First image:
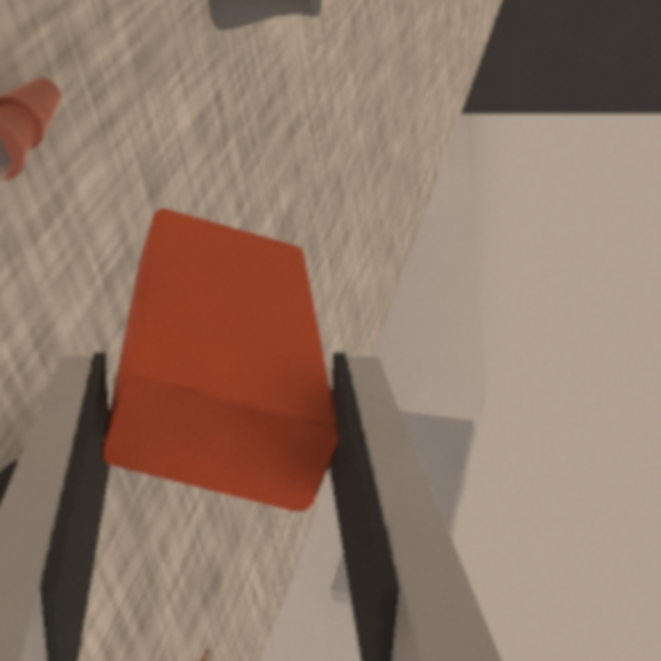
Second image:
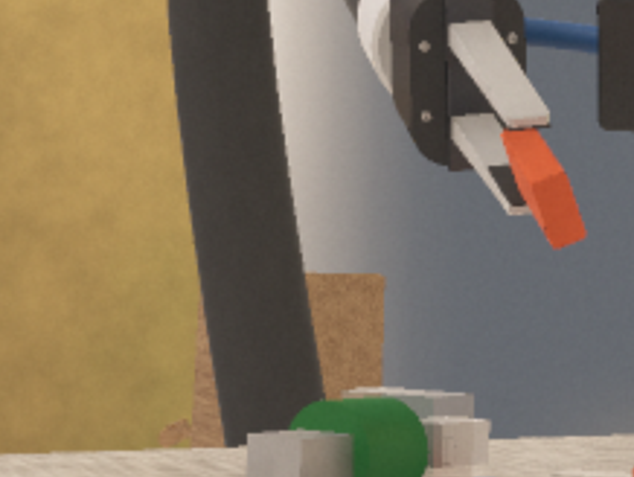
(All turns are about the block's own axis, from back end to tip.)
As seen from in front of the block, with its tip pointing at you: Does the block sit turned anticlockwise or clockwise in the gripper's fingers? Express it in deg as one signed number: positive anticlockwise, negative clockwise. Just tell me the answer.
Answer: 17
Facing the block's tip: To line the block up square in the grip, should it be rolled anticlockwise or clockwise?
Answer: Clockwise
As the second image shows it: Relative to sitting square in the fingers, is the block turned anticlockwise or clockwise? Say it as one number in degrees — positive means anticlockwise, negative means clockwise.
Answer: 17
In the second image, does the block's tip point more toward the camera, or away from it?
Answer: Toward
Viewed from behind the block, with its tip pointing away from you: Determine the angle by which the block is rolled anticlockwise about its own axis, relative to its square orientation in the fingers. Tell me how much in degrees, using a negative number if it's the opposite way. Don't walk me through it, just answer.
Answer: -17
